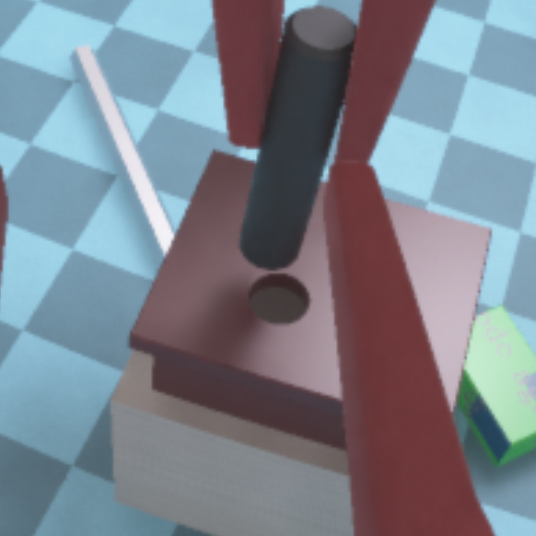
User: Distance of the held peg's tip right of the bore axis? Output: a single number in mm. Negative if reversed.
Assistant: -3
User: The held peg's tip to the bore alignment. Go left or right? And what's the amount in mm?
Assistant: 3 mm right
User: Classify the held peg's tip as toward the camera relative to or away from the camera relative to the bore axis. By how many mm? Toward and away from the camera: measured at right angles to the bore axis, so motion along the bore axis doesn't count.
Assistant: 3 mm away
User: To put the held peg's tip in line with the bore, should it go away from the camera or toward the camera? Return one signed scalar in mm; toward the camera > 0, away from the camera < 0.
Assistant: 3
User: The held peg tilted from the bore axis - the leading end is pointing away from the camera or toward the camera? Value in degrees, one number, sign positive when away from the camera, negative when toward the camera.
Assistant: 0
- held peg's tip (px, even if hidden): [268, 248]
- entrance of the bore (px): [279, 298]
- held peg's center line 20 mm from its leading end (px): [289, 169]
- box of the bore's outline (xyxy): [248, 272, 309, 325]
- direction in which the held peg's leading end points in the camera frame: [-0.07, 0.69, 0.72]
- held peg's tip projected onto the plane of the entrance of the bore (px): [263, 278]
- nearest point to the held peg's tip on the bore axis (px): [285, 268]
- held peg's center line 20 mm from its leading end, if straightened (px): [282, 168]
